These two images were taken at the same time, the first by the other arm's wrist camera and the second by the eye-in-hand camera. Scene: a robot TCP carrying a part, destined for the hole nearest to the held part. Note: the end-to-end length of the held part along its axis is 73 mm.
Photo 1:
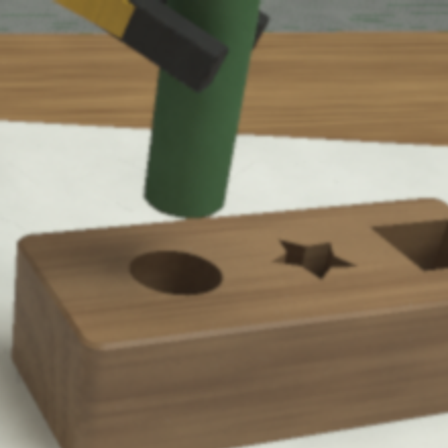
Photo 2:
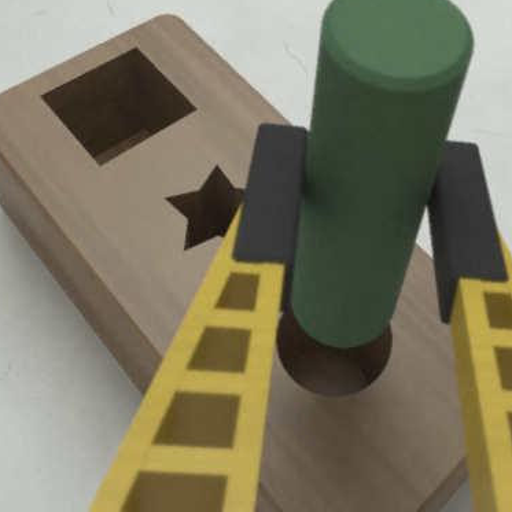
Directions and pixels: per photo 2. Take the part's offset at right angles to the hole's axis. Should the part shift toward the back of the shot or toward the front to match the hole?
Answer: Toward the back
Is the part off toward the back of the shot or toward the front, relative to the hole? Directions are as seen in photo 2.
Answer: Toward the front
